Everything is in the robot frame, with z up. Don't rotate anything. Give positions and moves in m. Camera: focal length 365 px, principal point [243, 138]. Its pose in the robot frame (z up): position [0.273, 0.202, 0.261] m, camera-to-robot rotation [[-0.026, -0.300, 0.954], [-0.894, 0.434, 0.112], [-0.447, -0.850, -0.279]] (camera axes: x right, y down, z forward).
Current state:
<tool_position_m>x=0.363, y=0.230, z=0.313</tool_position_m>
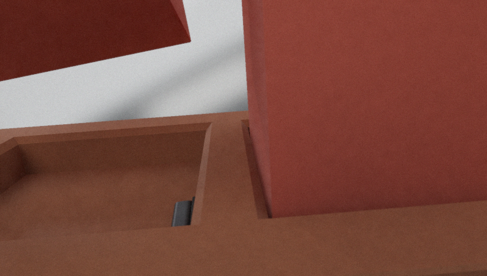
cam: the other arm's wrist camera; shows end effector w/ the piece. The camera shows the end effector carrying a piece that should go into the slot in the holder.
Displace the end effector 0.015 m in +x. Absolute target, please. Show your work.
Now at x=0.363, y=0.230, z=0.313
Move by x=0.015, y=0.000, z=0.000
x: 0.363 + 0.015 = 0.378
y: 0.230 + 0.000 = 0.230
z: 0.313 + 0.000 = 0.313
=> x=0.378, y=0.230, z=0.313
